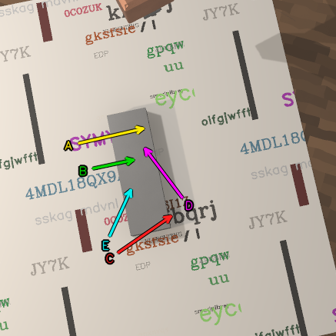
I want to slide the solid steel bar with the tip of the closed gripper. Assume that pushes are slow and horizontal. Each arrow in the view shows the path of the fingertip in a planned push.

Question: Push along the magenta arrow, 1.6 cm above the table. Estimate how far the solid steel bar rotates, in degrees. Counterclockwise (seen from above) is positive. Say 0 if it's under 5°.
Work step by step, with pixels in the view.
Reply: The push goes from (182, 197) to (145, 148).
In the view, it goes mostly up.
The center of mass is at (138, 171).
The push's line passes right of the center of mass.
Pushing up, right of the center of mass, turns it counterclockwise.
Answer: 9
